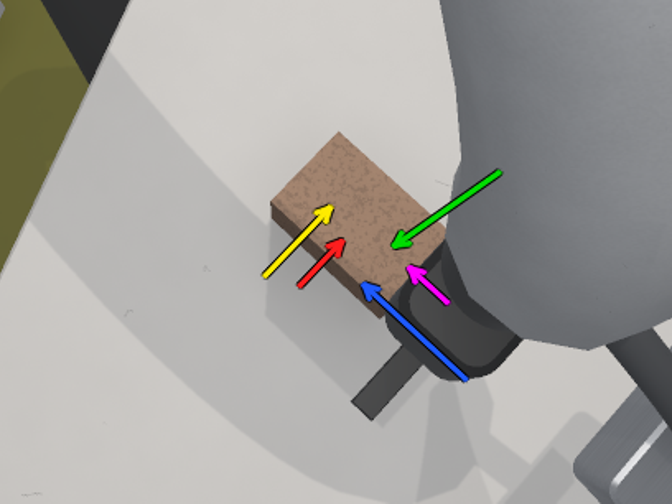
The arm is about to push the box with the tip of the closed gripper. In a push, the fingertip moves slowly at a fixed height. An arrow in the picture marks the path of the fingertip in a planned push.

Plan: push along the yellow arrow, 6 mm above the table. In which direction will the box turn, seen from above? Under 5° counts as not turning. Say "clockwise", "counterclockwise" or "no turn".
clockwise
